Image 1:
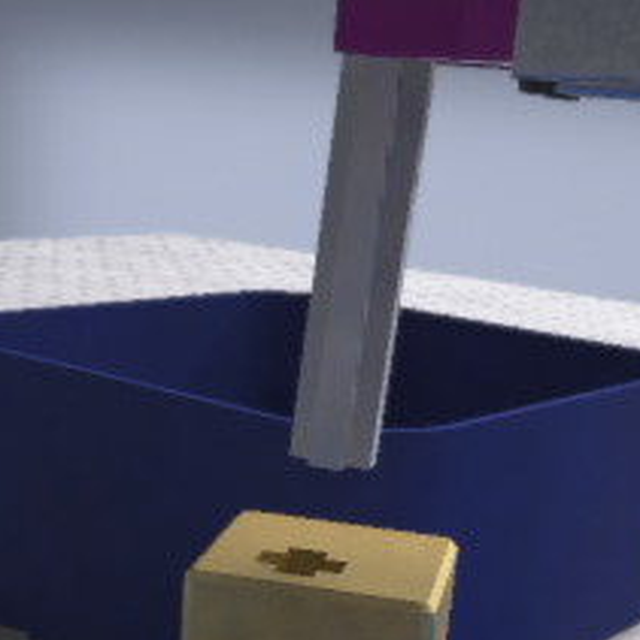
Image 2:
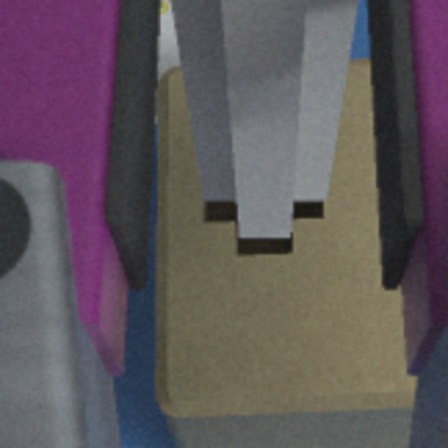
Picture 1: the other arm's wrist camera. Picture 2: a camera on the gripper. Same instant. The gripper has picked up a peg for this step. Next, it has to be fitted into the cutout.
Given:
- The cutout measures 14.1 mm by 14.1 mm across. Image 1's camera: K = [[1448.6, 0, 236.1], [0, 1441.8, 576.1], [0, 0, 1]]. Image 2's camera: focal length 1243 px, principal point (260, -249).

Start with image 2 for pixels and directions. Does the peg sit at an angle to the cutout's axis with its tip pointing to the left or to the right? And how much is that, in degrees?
0 deg
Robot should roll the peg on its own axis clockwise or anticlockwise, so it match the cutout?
anticlockwise
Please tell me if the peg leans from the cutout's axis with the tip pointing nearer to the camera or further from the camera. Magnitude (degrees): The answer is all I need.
3 deg further
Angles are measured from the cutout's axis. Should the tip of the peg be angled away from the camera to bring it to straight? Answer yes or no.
no
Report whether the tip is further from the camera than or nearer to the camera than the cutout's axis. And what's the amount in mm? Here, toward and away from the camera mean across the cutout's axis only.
3 mm nearer
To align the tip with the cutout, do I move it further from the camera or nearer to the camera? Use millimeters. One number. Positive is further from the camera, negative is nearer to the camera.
+3
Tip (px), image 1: (332, 459)
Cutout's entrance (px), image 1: (301, 561)
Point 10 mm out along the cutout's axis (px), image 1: (306, 502)
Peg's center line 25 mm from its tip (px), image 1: (355, 299)
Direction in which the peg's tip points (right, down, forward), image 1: [-0.12, 0.94, 0.33]
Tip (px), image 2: (265, 174)
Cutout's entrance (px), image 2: (262, 192)
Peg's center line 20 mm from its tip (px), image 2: (264, 115)
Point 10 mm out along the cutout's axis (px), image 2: (262, 164)
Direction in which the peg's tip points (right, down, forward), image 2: [0.00, 0.55, 0.83]
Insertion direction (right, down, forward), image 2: [0.00, 0.59, 0.81]
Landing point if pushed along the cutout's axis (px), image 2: (265, 221)
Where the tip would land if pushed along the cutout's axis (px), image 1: (322, 564)
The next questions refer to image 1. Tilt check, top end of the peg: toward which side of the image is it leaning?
Right
